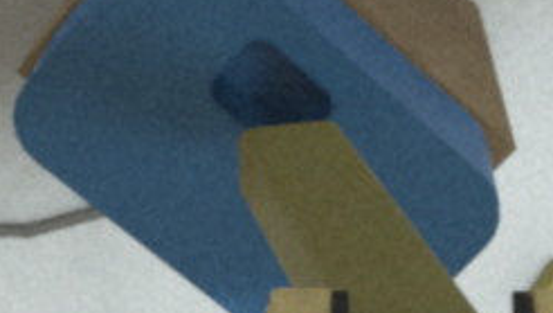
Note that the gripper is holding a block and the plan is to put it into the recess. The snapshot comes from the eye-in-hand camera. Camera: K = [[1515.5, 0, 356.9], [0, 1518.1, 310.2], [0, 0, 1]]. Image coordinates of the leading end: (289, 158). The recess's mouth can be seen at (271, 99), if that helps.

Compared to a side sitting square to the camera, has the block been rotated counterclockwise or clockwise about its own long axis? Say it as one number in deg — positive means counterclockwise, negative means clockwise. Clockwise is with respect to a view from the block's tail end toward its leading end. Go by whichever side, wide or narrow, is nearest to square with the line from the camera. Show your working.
Across its leading end, its midline runs from (242, 163) to (334, 153)
Square to the camera, that would run from (249, 184) to (328, 132)
So it's rolled about 29° clockwise
Final answer: -29

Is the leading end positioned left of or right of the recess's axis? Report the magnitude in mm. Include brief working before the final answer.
Leading end at (289, 158), recess at (271, 99)
Gap along the axis ≈ 15.2 mm
Pushed straight in, it lands at (292, 124)
Its miss has a component of 24.5 px right
Scale that way ≈ 6.3 px/mm
Offset = 24.5 / 6.3 = 3.9 mm
Final answer: Right, 3.9 mm

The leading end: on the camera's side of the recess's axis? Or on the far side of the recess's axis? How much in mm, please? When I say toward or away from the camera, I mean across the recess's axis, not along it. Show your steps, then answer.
Leading end at (289, 158), recess at (271, 99)
Gap along the axis ≈ 15.2 mm
Pushed straight in, it lands at (292, 124)
Its miss has a component of 21.7 px away from the camera
Scale that way ≈ 5.99 px/mm
Offset = 21.7 / 5.99 = 3.6 mm
Final answer: Far side, 3.6 mm

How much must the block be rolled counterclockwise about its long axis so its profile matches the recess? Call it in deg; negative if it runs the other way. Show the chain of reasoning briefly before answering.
Across its leading end, its midline runs from (242, 163) to (334, 153)
Matched to the recess, that would run from (253, 132) to (323, 184)
So it's rolled about 42° counterclockwise
Final answer: -42

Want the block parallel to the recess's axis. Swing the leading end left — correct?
No

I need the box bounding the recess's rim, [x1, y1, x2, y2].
[202, 33, 340, 163]

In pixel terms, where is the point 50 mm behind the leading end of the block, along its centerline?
(385, 309)

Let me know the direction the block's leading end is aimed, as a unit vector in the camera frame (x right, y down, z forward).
[-0.28, -0.45, 0.85]

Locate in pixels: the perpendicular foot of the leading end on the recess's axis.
(266, 132)

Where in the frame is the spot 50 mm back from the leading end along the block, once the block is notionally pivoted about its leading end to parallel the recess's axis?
(272, 306)
